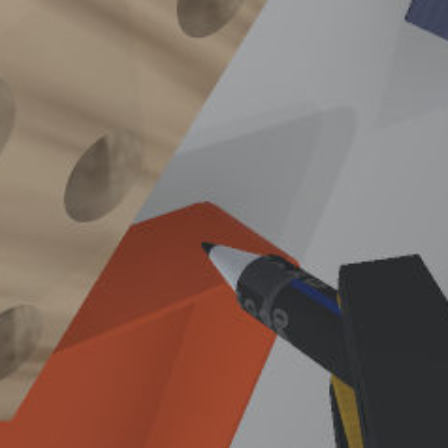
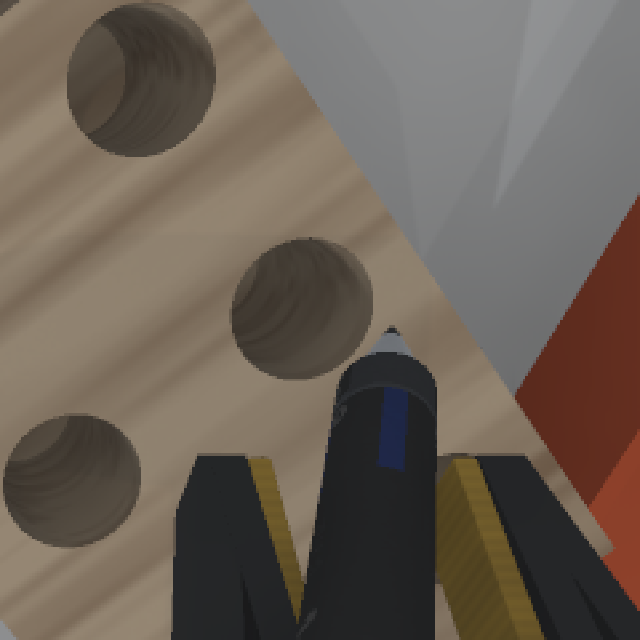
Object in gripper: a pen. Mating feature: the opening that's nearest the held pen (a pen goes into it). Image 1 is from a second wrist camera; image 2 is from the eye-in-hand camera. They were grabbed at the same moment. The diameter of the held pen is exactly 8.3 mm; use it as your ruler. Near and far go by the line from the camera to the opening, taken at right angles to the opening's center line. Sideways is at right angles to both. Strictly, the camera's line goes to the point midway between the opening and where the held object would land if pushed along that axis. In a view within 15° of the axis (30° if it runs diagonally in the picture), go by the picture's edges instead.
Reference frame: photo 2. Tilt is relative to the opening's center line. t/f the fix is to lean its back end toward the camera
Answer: false

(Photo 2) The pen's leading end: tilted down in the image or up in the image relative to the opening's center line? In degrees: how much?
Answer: 20° up

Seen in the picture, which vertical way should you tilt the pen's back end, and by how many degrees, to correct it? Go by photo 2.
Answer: Up, 20°

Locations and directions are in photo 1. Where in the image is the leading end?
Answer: (203, 244)

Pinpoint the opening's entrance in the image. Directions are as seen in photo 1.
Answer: (104, 177)

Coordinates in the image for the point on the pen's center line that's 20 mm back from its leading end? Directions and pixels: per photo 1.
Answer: (281, 295)

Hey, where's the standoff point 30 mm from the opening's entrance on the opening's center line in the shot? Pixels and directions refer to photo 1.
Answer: (251, 284)

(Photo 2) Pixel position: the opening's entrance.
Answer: (302, 310)

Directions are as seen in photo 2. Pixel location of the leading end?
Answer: (392, 330)

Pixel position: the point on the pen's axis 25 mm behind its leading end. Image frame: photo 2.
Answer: (382, 436)

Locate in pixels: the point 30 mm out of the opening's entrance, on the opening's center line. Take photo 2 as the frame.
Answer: (427, 365)

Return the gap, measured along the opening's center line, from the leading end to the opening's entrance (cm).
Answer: 1.9

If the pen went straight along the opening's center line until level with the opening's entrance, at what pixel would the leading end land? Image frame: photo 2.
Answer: (314, 298)

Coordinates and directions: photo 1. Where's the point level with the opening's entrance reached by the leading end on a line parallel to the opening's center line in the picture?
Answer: (111, 178)

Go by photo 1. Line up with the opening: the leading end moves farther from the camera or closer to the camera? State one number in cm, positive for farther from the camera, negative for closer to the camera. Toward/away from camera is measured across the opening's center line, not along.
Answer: -0.2

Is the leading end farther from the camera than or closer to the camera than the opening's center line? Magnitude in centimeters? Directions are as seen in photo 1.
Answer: 0.2 cm farther
